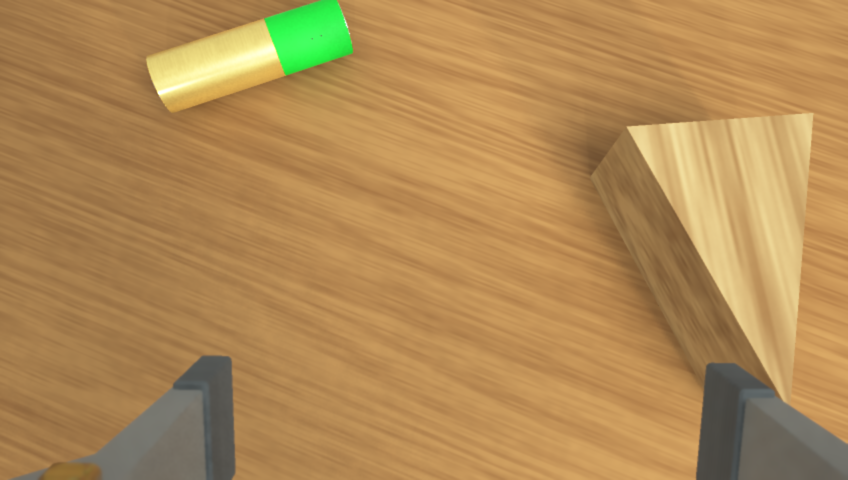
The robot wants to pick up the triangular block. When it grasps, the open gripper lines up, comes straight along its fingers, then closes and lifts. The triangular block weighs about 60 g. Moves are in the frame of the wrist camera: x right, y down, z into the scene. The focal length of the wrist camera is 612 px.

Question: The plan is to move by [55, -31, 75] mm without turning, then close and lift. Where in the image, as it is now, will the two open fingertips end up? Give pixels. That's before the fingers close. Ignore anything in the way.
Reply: [469, 256] and [761, 260]

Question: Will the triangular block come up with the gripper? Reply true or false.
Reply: true

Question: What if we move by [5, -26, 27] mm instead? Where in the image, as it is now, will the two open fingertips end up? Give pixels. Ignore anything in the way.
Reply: [287, 283] and [670, 289]

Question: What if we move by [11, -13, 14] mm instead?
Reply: [302, 343] and [722, 349]

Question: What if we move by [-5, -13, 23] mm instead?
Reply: [244, 335] and [638, 341]

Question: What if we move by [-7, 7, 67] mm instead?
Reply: [277, 378] and [582, 382]

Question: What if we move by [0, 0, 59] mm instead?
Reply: [294, 359] and [612, 364]

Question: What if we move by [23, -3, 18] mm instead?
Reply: [354, 382] and [763, 388]

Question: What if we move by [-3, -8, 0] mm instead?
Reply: [219, 379] and [684, 385]
